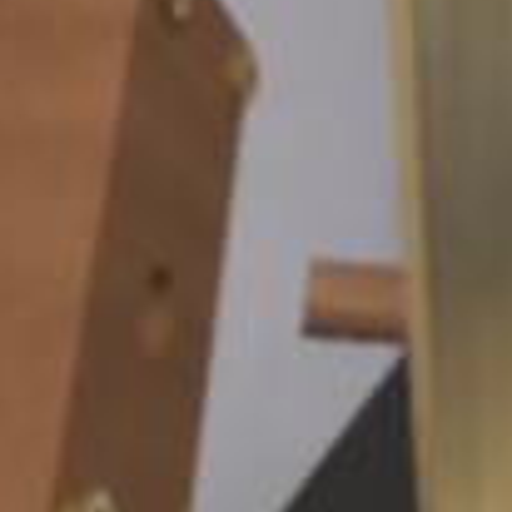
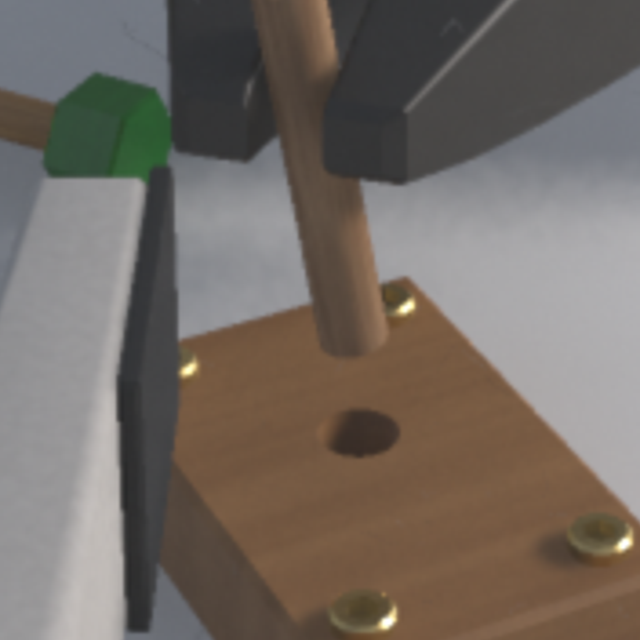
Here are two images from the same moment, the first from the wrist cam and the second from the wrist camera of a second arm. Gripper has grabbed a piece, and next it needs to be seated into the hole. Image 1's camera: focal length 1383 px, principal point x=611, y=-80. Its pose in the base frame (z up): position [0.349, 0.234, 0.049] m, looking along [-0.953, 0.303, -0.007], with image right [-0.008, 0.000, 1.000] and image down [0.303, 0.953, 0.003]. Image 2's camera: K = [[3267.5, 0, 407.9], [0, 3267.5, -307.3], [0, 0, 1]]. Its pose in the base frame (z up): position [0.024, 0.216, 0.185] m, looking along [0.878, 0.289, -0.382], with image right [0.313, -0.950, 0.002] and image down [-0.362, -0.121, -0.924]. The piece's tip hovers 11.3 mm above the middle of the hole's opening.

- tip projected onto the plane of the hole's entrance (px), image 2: x=354, y=445
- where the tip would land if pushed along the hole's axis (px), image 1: x=165, y=297
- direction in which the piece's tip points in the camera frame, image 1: [-0.99, -0.11, -0.11]
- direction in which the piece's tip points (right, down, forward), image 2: [0.15, 0.90, 0.41]
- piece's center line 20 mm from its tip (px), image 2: x=316, y=144
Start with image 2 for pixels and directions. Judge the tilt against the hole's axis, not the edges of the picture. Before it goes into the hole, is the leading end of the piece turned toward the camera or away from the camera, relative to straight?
away
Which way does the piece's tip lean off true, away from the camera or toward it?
Away
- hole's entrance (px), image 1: x=158, y=314
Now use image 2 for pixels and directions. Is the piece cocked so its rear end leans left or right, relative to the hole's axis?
left
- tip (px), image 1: x=307, y=298
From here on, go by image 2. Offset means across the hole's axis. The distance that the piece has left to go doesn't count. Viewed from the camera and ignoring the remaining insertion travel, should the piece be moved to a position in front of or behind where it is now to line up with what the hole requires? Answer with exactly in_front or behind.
behind
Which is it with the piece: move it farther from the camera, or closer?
Move it farther from the camera, 1.9 mm.
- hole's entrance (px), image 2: x=359, y=432
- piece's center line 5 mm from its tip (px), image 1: x=370, y=303
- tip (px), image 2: x=353, y=337
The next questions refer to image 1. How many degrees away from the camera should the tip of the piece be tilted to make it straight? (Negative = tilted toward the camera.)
8°
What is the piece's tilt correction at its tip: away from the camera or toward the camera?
The tip needs 8° away from the camera.
